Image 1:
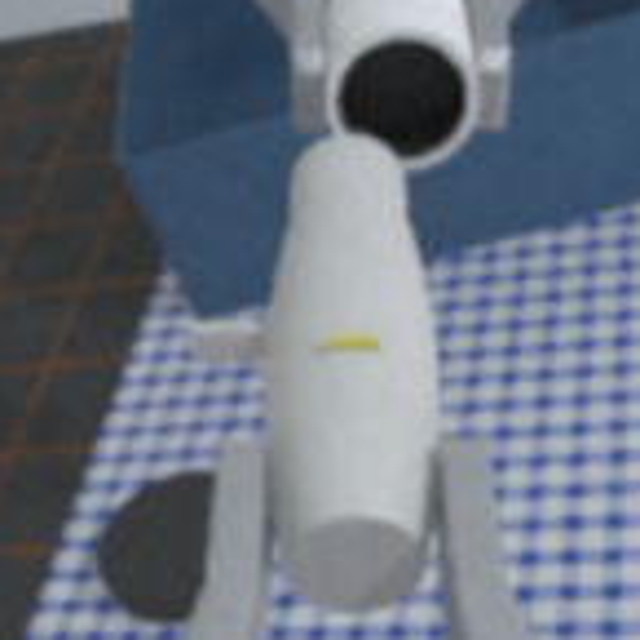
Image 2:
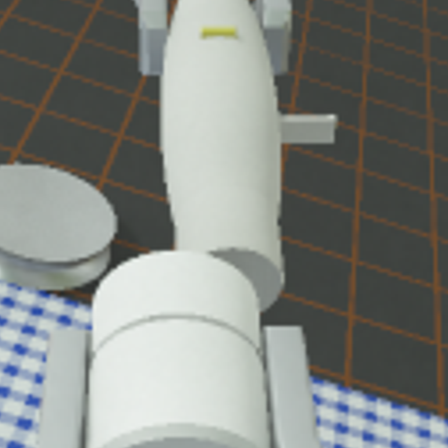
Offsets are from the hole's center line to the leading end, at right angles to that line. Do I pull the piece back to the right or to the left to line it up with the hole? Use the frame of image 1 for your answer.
right
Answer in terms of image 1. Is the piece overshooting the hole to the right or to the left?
left
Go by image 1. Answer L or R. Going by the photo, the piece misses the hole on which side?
L
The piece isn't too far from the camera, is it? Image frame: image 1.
Yes, it is.
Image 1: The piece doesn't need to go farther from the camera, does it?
No, it doesn't.
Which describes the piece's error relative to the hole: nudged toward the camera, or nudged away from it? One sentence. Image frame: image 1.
It's nudged away from the camera.
